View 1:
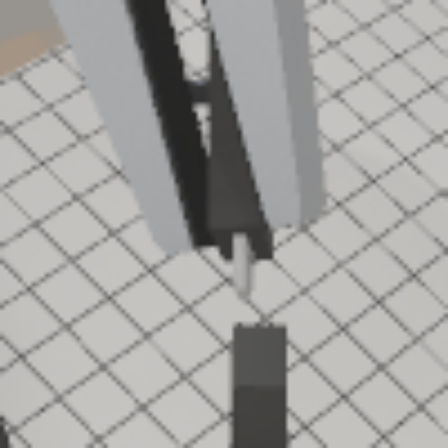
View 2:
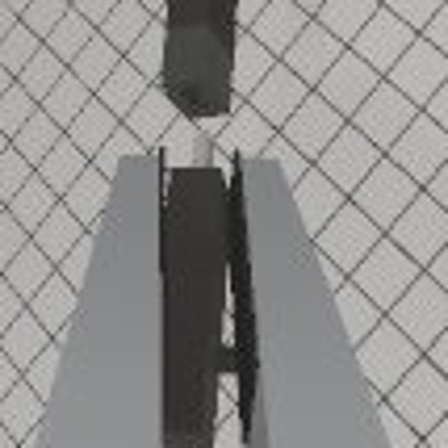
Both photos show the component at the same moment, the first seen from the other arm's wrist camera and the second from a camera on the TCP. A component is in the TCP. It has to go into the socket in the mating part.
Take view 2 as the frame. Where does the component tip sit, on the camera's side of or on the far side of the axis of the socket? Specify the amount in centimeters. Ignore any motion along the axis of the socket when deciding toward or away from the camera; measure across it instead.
0.09 cm to the camera's side
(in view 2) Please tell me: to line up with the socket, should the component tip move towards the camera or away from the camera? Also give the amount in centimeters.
0.09 cm away
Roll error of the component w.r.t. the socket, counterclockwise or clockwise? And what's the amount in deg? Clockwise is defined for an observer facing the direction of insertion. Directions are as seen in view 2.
Hard to tell from this view: probably between 18 deg clockwise and 27 deg counterclockwise. I'd look again from closer, or from another side.
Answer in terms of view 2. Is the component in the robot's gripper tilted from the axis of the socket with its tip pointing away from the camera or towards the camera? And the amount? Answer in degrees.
0 deg
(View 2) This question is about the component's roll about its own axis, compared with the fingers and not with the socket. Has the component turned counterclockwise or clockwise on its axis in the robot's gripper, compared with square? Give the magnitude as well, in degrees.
Unclear from this view: probably between 2 deg clockwise and 44 deg counterclockwise. I'd look again from closer, or from another side.
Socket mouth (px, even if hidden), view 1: [258, 339]
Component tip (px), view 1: [242, 295]
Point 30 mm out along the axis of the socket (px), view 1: [255, 111]
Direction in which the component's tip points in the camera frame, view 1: [-0.02, 0.97, -0.25]
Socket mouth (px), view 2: [195, 99]
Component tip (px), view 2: [205, 135]
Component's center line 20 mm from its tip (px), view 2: [193, 293]
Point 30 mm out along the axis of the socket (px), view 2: [175, 334]
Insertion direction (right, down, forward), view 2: [0.11, -0.91, 0.39]
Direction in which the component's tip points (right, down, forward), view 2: [0.11, -0.91, 0.39]
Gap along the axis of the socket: 0.53 cm
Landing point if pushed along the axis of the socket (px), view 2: [208, 96]
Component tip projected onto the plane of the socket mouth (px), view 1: [242, 338]
